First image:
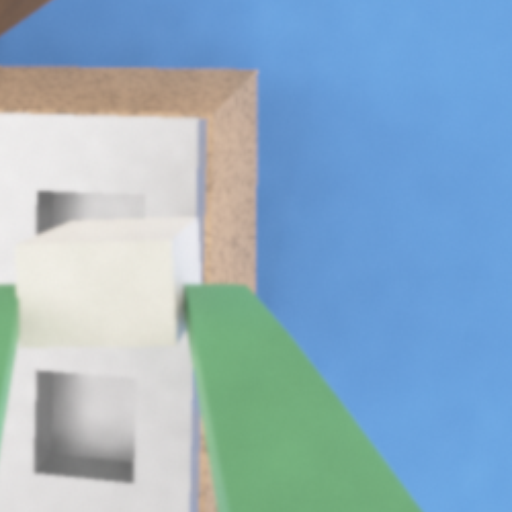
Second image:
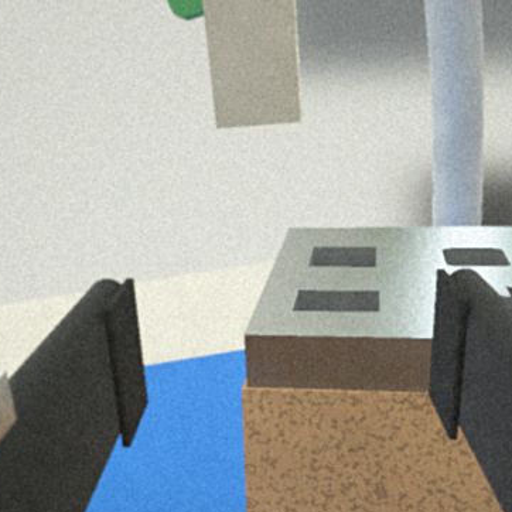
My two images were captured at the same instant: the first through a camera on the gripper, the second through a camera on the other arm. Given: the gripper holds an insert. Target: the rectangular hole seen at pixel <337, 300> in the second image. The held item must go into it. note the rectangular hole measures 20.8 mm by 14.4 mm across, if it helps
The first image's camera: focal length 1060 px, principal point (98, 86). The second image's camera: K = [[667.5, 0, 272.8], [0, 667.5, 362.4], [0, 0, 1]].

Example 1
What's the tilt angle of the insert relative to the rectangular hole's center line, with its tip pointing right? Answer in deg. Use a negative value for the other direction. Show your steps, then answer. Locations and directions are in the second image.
Tip at (260, 122)
20 mm back along its center line: (252, 21)
If it were straight, that would be at (255, 21)
The difference has a component of 3.7 px left
At about 4.77 px/mm, that's 3.7 / 4.77 = 0.8 mm
Its back end leans asin(0.8 / 20) = 2° that way, so its tip points right
Answer: 2

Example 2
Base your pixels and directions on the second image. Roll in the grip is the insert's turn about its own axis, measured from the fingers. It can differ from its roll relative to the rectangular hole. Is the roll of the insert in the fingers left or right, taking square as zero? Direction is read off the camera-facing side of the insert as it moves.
right

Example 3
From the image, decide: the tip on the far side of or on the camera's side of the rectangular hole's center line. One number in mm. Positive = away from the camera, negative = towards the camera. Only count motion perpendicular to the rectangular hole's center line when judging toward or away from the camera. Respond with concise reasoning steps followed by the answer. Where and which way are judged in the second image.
The second image: tip at (260, 122), rectangular hole at (337, 300)
The first image: tip at (136, 260), rectangular hole at (89, 231)
Let g be the gap along the axis, d the offset away from the second image's camera, and s the offset to the right in the second image
s ≈ -17.0 mm
In the second image it looks 39.6 mm out along the axis: 0.93 g + 0.36 d + 0.02 s = 39.6
In the first image it looks 6.3 mm across the axis (down is positive): 0.95 d - 0.3 s = 6.3
Solving: g = 42.5 mm, d = 1.3 mm
Answer: 1.3

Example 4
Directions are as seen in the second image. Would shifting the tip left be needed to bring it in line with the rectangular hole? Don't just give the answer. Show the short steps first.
Tip at (260, 122), rectangular hole at (337, 300)
Gap along the axis ≈ 42.4 mm
Pushed straight in, it lands at (268, 300)
Its miss has a component of 68.2 px left
Scale that way ≈ 4.01 px/mm
Offset = 68.2 / 4.01 = 17.0 mm
Answer: no
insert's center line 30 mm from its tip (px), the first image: (96, 292)
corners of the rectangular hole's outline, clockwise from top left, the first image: (36, 190), (145, 194), (143, 273), (34, 267)
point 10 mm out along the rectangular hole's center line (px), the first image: (76, 236)
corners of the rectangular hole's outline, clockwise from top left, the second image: (298, 290), (379, 290), (379, 312), (292, 311)
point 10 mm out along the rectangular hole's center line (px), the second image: (337, 261)
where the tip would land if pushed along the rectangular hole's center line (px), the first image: (180, 232)

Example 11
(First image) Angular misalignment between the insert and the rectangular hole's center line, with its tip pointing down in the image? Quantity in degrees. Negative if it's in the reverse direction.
0
